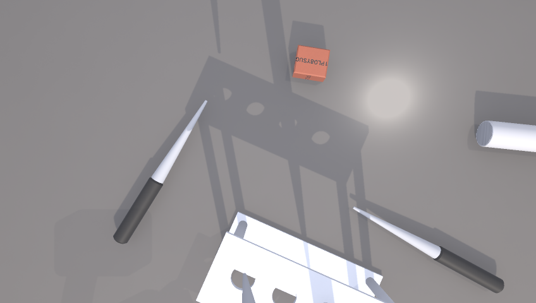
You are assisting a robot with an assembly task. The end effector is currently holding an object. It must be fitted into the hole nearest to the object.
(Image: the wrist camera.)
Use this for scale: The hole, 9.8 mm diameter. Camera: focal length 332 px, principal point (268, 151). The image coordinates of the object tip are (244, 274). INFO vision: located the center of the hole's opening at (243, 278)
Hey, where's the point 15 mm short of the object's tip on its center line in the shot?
(247, 291)
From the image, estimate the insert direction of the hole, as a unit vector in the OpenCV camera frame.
[0.00, 0.02, 1.00]
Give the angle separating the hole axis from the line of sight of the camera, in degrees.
20°
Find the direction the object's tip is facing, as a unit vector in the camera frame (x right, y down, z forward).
[-0.12, 0.00, 0.99]
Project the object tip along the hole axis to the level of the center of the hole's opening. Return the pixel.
(246, 266)
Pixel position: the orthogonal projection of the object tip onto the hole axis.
(241, 287)
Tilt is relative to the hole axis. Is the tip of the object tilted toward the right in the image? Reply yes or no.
no
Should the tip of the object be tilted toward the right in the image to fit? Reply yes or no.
yes
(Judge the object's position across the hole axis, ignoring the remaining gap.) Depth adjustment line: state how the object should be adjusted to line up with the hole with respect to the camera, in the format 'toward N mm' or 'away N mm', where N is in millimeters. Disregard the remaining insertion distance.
away 5 mm
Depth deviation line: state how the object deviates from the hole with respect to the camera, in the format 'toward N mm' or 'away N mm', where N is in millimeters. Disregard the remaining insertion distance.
toward 5 mm
